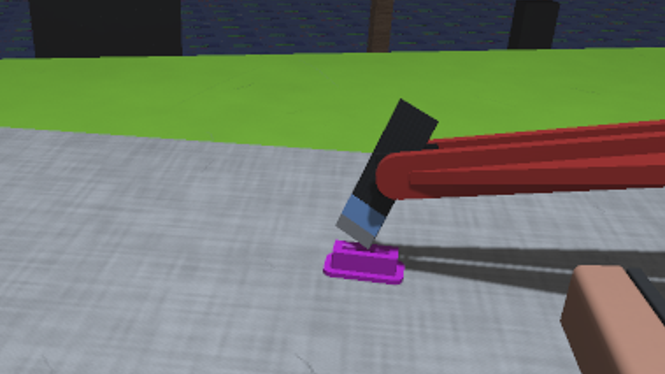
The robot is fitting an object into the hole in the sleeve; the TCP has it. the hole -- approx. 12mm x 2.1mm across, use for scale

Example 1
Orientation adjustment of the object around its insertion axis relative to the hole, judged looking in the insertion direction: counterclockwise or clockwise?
counterclockwise

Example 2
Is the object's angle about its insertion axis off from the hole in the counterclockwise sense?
No.

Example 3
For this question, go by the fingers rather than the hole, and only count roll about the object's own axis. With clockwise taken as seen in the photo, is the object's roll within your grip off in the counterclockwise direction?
No

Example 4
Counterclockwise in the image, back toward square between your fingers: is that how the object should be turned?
Yes

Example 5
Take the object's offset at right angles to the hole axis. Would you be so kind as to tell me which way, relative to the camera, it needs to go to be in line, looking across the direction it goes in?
Toward the camera

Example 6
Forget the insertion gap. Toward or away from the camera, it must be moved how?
Toward the camera

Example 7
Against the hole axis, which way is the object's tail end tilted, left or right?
right

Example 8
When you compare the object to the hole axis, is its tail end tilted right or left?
right
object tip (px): (352, 236)
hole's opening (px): (365, 249)
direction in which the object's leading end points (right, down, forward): [-0.37, 0.79, 0.49]
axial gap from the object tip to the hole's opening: 2.5 mm
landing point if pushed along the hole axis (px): (351, 245)
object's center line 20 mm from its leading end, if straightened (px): (358, 165)
